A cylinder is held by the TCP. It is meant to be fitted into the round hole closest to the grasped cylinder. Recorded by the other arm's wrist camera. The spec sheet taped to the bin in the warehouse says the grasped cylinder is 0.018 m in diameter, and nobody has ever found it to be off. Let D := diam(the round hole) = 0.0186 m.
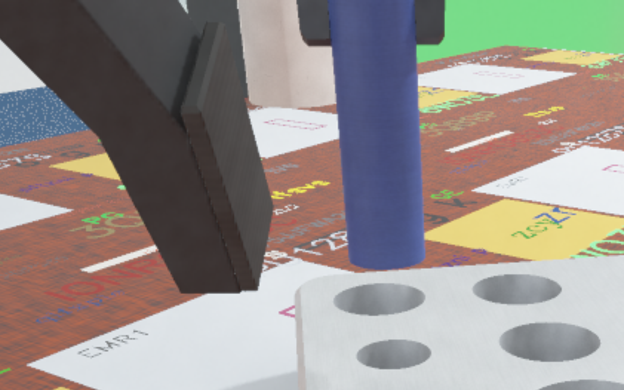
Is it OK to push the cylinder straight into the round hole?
Yes. It's lined up and straight, so guide it straight in.
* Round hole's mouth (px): (393, 354)
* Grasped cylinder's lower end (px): (387, 257)
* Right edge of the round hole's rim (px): (431, 352)
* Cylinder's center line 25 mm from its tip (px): (380, 149)
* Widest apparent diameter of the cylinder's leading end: 76 px
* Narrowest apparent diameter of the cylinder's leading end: 24 px
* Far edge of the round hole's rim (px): (393, 339)
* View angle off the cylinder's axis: 72 degrees
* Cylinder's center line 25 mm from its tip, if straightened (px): (380, 149)
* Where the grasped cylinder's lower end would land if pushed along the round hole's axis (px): (393, 354)
